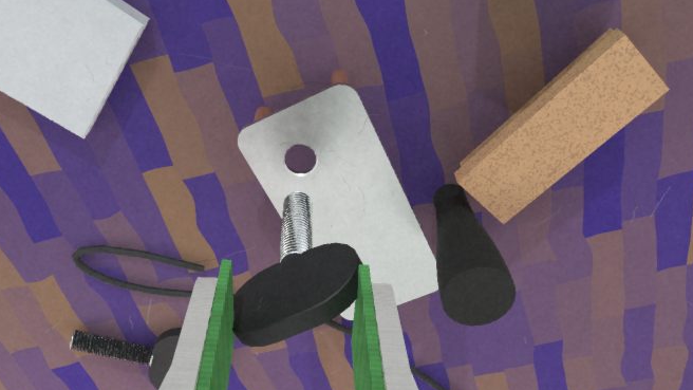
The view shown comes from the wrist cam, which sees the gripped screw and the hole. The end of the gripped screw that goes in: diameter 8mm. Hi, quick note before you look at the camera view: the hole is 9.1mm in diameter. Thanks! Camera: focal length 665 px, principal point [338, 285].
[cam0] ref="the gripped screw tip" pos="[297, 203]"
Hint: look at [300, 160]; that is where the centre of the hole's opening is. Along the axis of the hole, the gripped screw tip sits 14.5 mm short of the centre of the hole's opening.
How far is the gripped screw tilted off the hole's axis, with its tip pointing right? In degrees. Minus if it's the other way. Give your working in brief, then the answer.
Tip at [297, 203]
50 mm back along its center line: [293, 318]
If it were straight, that would be at [288, 320]
The difference has a component of 5.4 px right
At about 4.76 px/mm, that's 5.4 / 4.76 = 1.1 mm
Its back end leans asin(1.1 / 50) = 1° that way, so its tip points left
Answer: -1

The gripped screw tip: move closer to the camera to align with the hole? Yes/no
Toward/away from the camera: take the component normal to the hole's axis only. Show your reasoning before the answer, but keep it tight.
Tip at [297, 203], hole at [300, 160]
Gap along the axis ≈ 14.5 mm
Pushed straight in, it lands at [299, 178]
Its miss has a component of 18.6 px farther from the camera
Scale that way ≈ 3.17 px/mm
Offset = 18.6 / 3.17 = 5.9 mm
Answer: Yes

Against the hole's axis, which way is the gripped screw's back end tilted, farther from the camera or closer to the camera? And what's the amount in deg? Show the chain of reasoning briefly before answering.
Tip at [297, 203]
50 mm back along its center line: [293, 318]
If it were straight, that would be at [288, 320]
The difference has a component of 2.7 px closer to the camera
At about 3.68 px/mm, that's 2.7 / 3.68 = 0.7 mm
Its back end leans asin(0.7 / 50) = 1° that way, so its tip points farther from the camera
Answer: Closer, 1°

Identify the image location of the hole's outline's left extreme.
[284, 158]

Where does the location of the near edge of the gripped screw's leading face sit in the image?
[298, 191]

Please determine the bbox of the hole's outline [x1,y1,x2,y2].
[284, 145, 316, 174]

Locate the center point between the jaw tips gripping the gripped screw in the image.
[294, 302]

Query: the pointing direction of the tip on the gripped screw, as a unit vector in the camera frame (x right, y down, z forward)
[-0.03, -0.58, 0.81]
